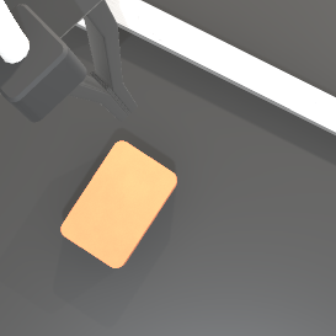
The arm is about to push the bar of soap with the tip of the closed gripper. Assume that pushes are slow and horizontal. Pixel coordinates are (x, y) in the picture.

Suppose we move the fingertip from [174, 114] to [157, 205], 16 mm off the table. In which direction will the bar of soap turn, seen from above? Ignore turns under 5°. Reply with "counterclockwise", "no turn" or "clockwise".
clockwise
